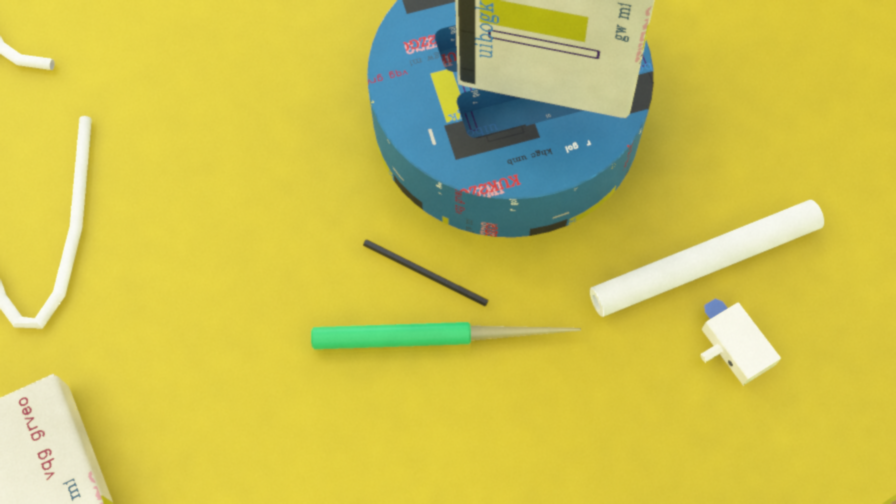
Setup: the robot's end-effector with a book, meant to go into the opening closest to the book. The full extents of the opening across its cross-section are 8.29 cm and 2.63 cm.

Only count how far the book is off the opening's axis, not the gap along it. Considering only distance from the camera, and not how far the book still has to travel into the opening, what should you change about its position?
Move it farther from the camera
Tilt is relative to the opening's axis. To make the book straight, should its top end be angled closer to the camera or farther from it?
It should be angled closer to the camera.
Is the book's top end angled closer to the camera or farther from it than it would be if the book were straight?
It's angled farther from the camera.
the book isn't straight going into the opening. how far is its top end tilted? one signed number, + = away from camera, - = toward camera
+2°
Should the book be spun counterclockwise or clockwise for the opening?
Counterclockwise
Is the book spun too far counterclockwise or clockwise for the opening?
Clockwise
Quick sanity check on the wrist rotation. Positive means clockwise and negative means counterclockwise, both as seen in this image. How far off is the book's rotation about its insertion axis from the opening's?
31°
